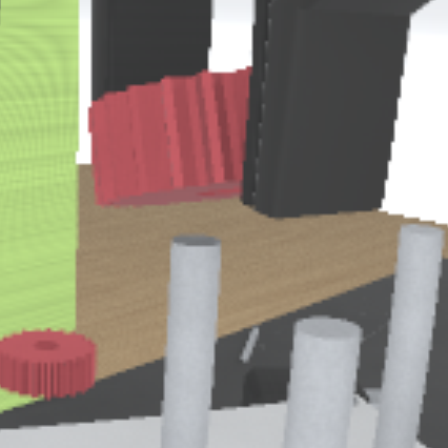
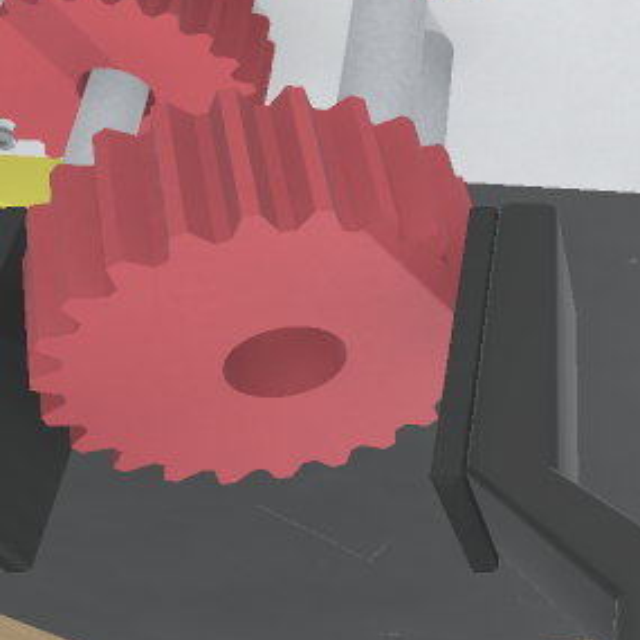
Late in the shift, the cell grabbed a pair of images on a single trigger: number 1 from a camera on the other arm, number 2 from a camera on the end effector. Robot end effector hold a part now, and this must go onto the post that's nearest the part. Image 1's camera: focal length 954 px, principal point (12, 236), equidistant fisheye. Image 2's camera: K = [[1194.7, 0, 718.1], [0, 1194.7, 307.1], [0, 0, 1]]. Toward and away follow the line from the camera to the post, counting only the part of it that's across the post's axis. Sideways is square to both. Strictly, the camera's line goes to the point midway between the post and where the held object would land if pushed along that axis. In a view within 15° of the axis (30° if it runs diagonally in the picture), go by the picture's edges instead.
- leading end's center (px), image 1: (230, 191)
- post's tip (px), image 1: (196, 240)
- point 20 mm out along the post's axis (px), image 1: (201, 114)
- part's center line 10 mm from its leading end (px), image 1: (222, 124)
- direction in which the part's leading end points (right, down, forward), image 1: [0.10, 0.99, -0.04]
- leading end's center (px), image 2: (262, 242)
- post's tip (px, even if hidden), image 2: (369, 162)
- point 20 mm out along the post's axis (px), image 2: (346, 328)
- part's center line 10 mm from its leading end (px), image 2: (278, 324)
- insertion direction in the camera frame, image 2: [-0.06, -0.83, 0.56]
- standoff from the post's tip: 9.7 mm
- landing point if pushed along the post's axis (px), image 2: (276, 166)
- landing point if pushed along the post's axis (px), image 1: (227, 254)
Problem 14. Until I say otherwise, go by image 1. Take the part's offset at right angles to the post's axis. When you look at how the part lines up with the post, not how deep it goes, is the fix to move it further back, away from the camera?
Yes
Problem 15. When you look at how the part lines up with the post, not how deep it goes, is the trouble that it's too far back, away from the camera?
No
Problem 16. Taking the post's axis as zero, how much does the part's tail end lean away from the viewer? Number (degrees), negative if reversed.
14
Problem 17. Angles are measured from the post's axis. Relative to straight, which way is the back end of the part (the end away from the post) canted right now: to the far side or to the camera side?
Far side
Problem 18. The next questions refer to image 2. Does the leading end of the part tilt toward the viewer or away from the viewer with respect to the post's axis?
away
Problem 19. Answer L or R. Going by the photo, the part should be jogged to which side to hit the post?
R
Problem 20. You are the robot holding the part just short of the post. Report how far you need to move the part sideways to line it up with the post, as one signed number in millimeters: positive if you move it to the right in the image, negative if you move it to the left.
+8.6 mm
